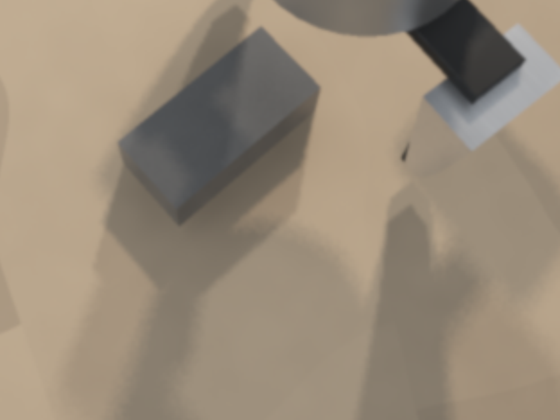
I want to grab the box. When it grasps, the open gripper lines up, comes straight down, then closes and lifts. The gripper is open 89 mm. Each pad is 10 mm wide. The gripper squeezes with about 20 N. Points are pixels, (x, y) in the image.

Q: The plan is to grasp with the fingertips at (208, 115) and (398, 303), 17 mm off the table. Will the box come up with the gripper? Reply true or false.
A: false
